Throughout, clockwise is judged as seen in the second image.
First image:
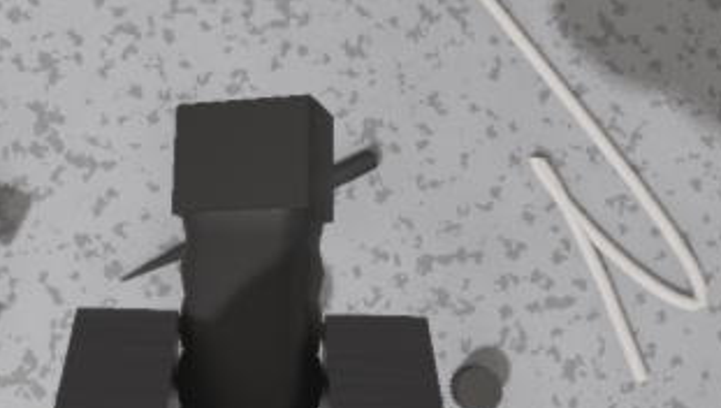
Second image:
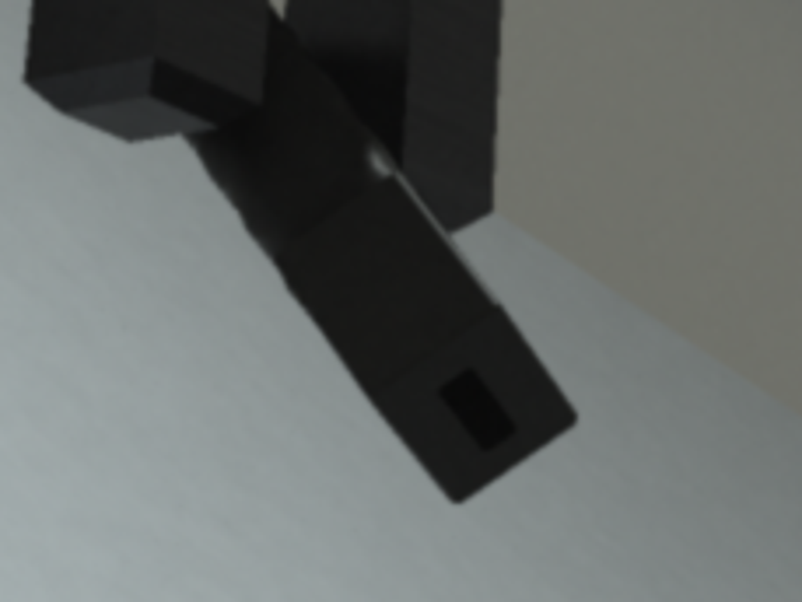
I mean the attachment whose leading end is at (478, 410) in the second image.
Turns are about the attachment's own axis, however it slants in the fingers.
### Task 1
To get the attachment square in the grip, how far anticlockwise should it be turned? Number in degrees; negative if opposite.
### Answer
19

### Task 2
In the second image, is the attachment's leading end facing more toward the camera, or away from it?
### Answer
toward

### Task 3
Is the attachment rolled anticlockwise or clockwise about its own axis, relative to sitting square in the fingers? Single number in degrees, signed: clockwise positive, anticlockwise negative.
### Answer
19
